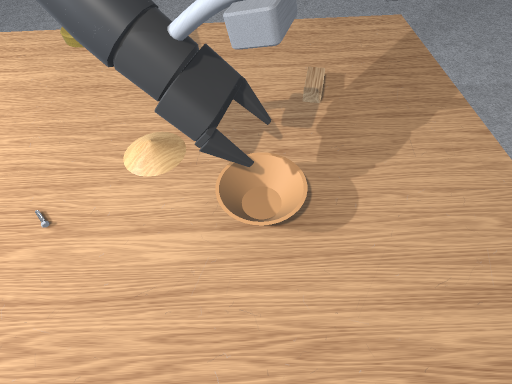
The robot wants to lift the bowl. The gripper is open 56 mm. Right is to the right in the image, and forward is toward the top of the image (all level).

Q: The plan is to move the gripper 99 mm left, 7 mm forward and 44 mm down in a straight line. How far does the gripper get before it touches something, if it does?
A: All the way
